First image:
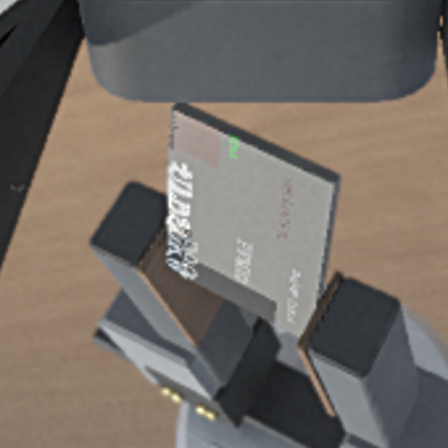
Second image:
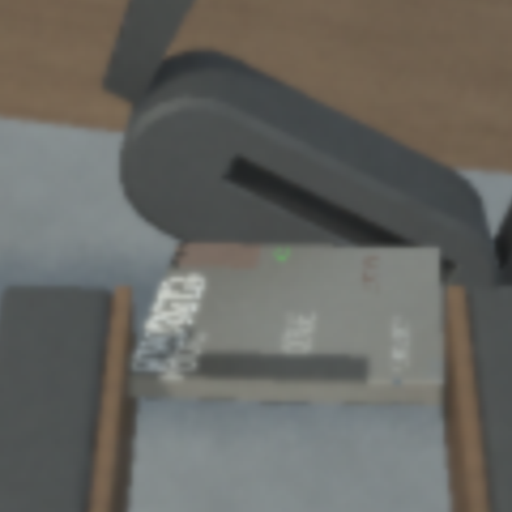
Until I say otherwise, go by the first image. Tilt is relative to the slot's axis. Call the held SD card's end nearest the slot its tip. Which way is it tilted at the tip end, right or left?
right
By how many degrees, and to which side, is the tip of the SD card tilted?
6° to the right
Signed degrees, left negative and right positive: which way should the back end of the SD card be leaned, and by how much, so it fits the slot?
+6°
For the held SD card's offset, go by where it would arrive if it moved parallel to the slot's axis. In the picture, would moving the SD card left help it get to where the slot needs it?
No
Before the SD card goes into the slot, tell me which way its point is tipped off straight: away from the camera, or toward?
Away
